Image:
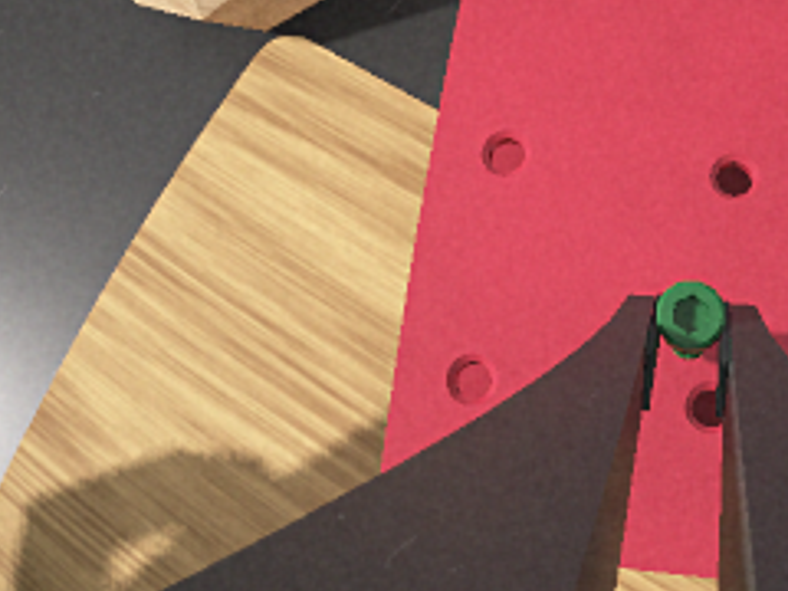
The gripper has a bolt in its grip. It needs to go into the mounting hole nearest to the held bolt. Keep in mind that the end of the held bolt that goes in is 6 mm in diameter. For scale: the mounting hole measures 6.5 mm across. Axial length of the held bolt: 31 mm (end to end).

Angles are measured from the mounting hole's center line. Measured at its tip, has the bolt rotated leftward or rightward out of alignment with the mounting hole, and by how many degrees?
Rightward, 2°
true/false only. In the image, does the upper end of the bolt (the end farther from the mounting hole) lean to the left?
true
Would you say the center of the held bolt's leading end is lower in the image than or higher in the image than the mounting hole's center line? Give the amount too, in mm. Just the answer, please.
10 mm higher
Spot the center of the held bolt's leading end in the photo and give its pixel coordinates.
(689, 342)
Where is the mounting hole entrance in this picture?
(711, 407)
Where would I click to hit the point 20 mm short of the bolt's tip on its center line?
(690, 325)
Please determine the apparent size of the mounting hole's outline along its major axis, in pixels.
39
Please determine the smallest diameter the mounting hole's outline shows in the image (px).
39
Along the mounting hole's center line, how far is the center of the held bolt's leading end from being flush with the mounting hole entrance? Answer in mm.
Unclear when looking along the axis: roughly 0 to 17 mm. A side view would help.
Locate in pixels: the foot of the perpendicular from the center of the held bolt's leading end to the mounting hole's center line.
(712, 405)
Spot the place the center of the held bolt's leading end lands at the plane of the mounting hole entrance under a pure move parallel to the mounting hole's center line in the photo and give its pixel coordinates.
(688, 346)
